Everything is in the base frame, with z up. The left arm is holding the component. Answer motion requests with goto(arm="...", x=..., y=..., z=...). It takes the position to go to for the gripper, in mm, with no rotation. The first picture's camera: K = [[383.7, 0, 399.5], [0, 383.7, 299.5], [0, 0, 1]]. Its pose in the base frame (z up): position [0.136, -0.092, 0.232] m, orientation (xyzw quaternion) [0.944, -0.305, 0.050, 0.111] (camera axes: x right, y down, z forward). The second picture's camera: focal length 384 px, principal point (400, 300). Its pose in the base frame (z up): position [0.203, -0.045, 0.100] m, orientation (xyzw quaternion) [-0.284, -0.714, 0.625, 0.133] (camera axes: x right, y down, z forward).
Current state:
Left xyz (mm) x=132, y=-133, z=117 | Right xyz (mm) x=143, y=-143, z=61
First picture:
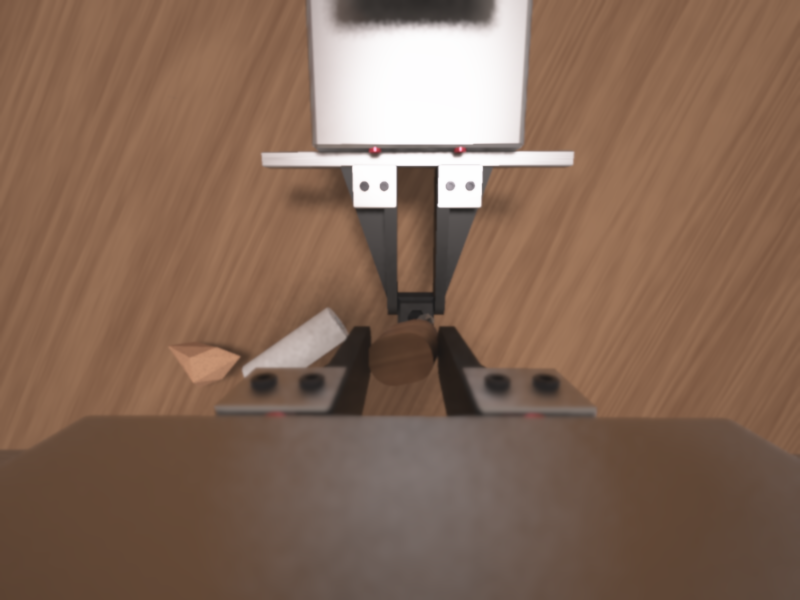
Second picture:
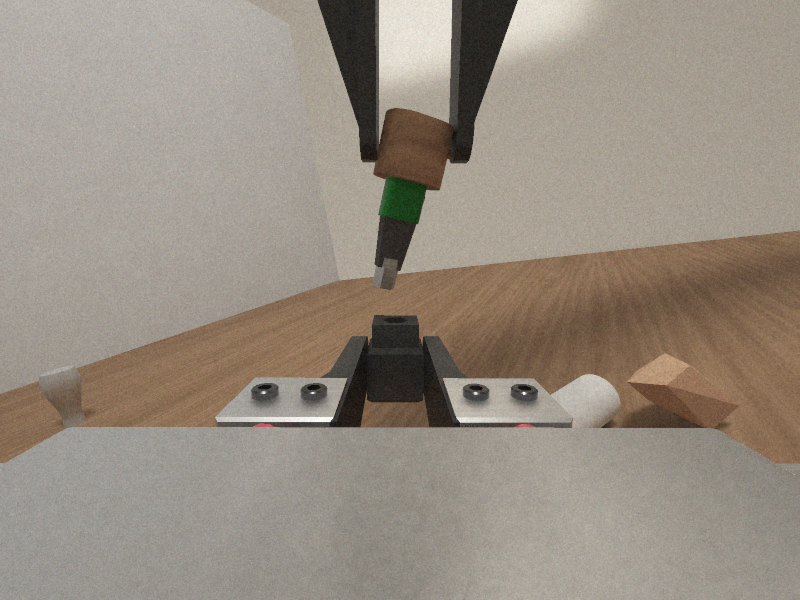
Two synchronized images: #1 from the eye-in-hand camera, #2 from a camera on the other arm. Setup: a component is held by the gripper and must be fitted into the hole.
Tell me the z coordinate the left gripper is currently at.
117
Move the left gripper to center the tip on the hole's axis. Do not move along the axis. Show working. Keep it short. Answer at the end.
Now at x=132, y=-133, z=117
Move by x=-4, y=1, z=-1
x: 132 - 4 = 128
y: -133 + 1 = -132
z: 117 - 1 = 116
Answer: goto(arm="left", x=128, y=-132, z=116)
